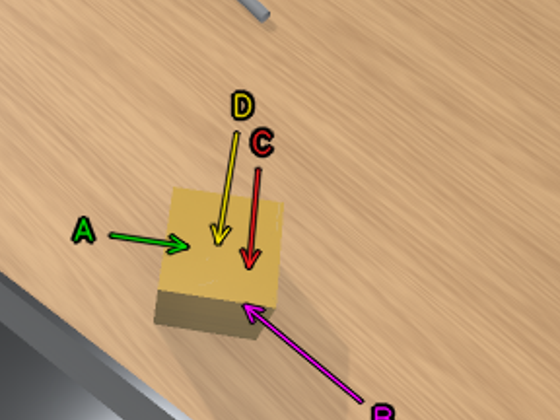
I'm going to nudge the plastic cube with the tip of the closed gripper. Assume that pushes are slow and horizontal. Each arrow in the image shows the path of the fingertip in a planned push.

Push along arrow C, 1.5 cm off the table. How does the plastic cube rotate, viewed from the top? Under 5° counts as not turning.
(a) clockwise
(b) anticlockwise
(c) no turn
a
